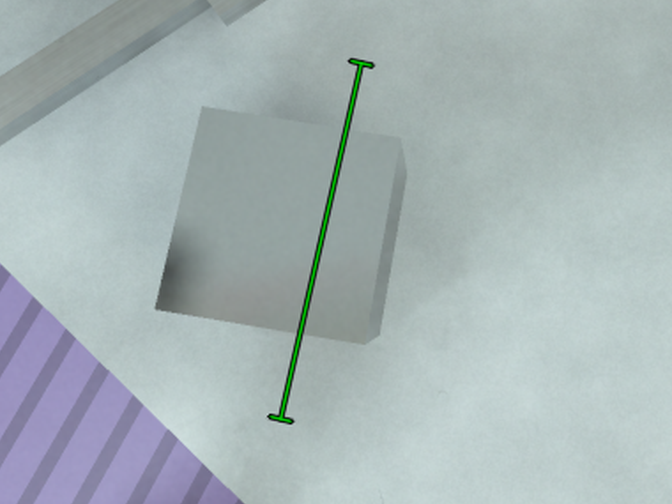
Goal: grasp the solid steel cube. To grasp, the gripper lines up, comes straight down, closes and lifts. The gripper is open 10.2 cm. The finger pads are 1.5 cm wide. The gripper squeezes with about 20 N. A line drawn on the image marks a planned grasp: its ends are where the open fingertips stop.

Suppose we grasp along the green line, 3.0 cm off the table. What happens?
It's held firmly, and lifts cleanly.
